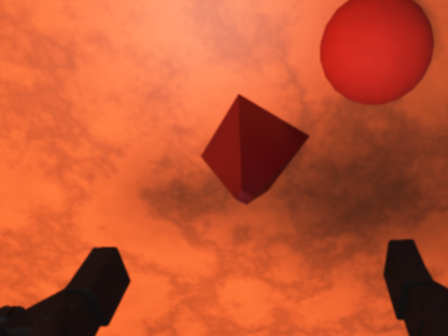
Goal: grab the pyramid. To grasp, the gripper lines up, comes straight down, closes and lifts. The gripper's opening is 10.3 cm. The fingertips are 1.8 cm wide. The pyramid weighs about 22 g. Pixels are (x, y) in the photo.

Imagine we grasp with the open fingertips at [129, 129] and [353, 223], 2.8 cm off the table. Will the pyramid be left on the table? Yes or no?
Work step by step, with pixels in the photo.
Way in: clear.
The fingers overlap it by 1.3 cm from their tips.
Width at the pads: 1.6 cm
Once gripped, the pads press on it about 25° from head-on.
Weight: about 22 g
Center of mass: [251, 158], 0.0 cm horizontally from the middle of where it's gripped
The pads can hold that.
Answer: No
